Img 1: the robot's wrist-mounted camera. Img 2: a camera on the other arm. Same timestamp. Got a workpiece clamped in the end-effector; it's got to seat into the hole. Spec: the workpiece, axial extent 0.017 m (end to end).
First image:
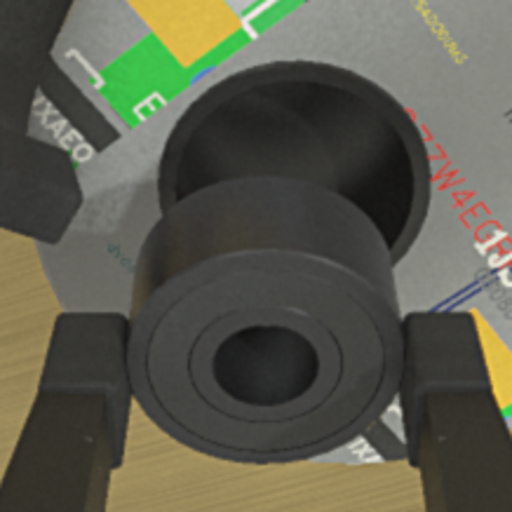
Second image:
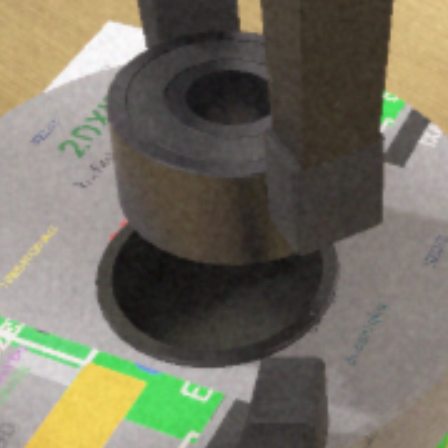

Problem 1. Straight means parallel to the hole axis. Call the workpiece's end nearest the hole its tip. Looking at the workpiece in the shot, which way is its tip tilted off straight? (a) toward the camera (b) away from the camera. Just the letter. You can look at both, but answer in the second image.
a
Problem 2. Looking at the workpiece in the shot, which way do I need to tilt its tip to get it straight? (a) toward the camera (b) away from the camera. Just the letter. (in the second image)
b
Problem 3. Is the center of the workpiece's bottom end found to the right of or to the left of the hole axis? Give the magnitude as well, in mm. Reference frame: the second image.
right, 4.4 mm
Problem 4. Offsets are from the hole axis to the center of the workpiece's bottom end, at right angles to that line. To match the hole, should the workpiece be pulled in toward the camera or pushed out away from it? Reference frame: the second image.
Pushed out
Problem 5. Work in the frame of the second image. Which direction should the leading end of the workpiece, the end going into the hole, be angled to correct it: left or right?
right
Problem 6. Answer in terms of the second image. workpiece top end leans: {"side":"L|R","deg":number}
{"side":"R","deg":4}
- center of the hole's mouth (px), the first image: (295, 191)
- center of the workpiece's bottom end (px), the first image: (263, 286)
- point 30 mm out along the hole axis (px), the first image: (300, 300)
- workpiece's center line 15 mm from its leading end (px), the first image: (265, 358)
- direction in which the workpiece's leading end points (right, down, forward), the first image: [-0.01, -0.56, 0.83]
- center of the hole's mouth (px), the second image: (218, 268)
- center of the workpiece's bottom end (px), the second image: (234, 185)
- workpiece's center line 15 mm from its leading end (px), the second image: (232, 105)
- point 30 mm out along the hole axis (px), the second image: (198, 133)
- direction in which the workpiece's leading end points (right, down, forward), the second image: [-0.11, 0.69, 0.71]
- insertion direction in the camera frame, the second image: [-0.05, 0.66, 0.75]
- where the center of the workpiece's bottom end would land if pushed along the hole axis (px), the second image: (246, 279)
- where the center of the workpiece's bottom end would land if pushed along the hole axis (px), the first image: (263, 209)
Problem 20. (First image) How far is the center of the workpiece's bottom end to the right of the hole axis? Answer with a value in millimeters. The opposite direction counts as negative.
-4.8
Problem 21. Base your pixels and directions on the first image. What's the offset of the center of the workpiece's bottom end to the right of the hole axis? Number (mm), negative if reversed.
-4.8
